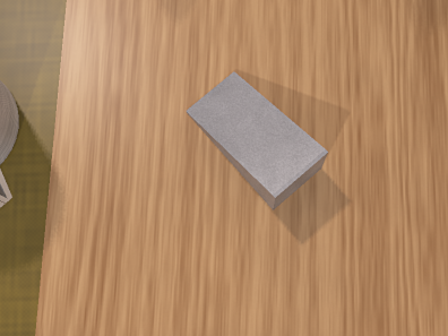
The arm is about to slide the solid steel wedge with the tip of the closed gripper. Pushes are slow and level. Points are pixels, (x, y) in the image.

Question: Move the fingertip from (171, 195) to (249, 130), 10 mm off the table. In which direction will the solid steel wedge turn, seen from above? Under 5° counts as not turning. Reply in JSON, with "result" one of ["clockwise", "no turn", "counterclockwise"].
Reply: {"result": "clockwise"}
